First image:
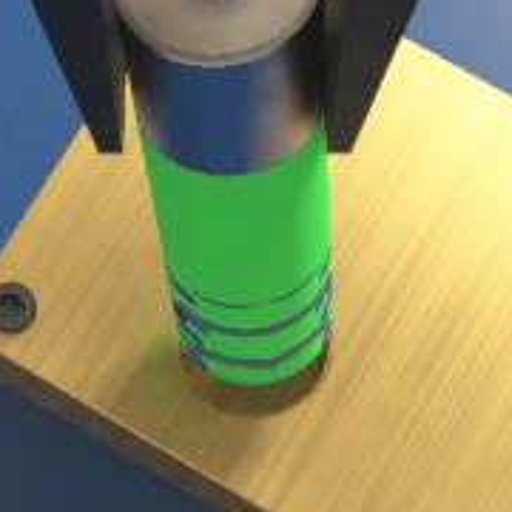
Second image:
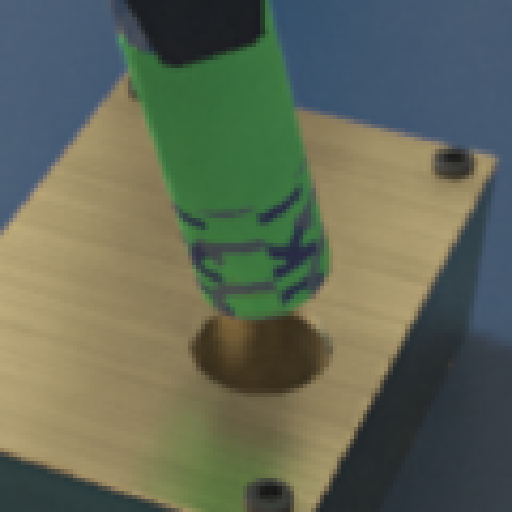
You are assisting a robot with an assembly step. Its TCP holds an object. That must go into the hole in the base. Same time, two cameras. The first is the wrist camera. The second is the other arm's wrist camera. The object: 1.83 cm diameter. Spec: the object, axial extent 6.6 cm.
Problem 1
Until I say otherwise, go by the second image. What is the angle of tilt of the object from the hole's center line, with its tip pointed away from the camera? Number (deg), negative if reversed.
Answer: 7

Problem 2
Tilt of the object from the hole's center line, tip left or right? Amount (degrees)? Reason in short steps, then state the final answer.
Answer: Tip at (264, 271)
30 mm back along its center line: (218, 108)
If it were straight, that would be at (277, 88)
The difference has a component of 57.3 px left
At about 8.03 px/mm, that's 57.3 / 8.03 = 7.1 mm
Its top leans asin(7.1 / 30) = 14° that way, so its tip points right
Answer: right, 14 deg
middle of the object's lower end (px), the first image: (254, 316)
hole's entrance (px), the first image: (253, 340)
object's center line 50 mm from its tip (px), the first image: (228, 75)
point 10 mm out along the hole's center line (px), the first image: (255, 324)
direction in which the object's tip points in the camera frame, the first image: [0.06, 0.45, 0.89]
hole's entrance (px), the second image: (260, 346)
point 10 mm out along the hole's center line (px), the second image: (263, 292)
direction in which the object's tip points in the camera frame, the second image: [0.29, 0.63, 0.71]
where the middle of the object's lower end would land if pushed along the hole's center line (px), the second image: (259, 346)
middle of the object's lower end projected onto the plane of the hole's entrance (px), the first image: (252, 339)
